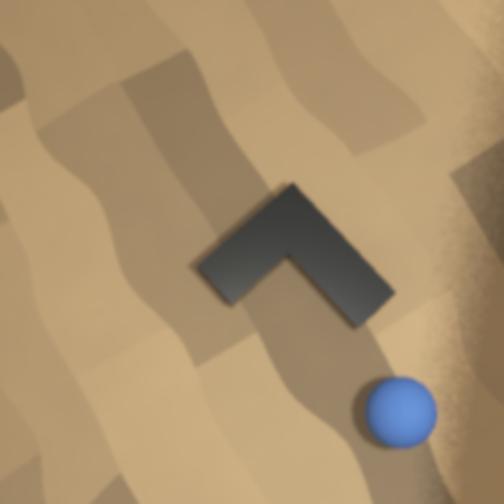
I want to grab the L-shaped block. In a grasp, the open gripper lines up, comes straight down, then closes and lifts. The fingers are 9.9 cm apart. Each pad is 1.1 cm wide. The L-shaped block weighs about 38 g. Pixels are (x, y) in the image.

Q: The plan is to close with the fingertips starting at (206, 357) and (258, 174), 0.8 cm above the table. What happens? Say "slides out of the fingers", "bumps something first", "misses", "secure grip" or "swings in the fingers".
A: slides out of the fingers
